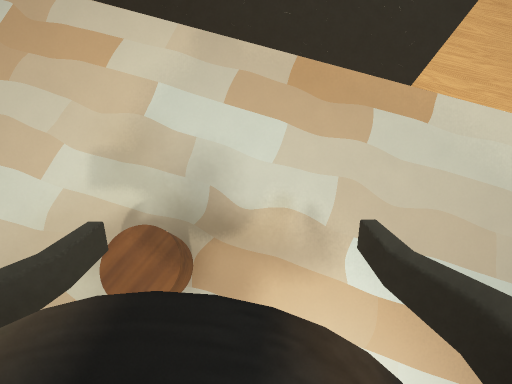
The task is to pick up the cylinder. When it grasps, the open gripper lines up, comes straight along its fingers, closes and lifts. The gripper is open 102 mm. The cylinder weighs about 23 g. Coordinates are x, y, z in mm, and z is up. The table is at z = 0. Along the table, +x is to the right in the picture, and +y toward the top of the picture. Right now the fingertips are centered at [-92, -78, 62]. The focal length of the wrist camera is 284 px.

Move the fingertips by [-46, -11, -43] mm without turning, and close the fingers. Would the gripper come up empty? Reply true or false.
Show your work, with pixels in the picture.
Open fingertips: [58, 268] and [247, 267]
Their height above the table: 19 mm
Way in: clear.
The fingers overlap it by 18 mm from their tips.
Width at the pads: 40 mm
Once gripped, the pads press on it head-on.
Weight: about 23 g
Center of mass: [150, 265]
The pads can hold that.
Answer: false

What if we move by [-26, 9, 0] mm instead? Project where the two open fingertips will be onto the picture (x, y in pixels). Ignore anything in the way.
[48, 214] and [294, 212]

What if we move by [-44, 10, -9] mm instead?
[20, 217] and [249, 216]
